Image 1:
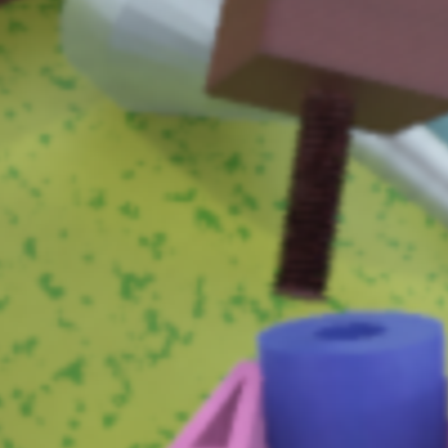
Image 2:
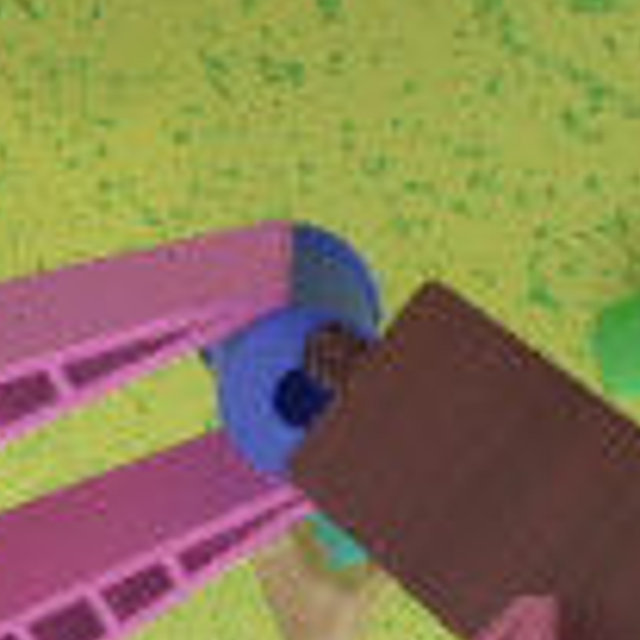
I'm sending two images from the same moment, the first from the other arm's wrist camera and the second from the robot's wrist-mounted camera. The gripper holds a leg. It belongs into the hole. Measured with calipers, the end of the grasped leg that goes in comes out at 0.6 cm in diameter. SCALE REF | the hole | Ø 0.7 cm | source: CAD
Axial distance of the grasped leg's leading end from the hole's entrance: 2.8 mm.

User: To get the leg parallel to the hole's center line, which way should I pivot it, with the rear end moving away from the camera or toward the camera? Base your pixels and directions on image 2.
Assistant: Toward
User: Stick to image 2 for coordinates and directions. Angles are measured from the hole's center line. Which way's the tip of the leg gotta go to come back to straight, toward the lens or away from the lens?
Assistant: Away
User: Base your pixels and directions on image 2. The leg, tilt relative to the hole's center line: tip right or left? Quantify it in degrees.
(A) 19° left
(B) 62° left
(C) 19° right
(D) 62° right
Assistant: A
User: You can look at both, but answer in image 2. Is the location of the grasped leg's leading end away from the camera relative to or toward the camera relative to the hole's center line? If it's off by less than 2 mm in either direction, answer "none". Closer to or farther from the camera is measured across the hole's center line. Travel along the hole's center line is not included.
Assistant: Toward
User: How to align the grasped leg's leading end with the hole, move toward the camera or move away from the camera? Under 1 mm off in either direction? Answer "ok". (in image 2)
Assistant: Away
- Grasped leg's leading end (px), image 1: (299,297)
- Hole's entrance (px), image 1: (350,331)
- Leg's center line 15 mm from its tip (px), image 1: (322,149)
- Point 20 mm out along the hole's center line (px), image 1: (335,121)
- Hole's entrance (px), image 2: (306,397)
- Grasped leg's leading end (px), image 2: (325,347)
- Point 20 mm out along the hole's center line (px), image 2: (328,481)
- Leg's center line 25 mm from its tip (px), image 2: (455,454)
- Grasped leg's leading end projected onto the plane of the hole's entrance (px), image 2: (322,338)
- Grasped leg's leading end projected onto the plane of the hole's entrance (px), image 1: (301,325)
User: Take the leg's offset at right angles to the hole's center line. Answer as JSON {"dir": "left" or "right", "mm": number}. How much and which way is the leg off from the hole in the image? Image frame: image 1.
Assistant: {"dir": "left", "mm": 4.7}
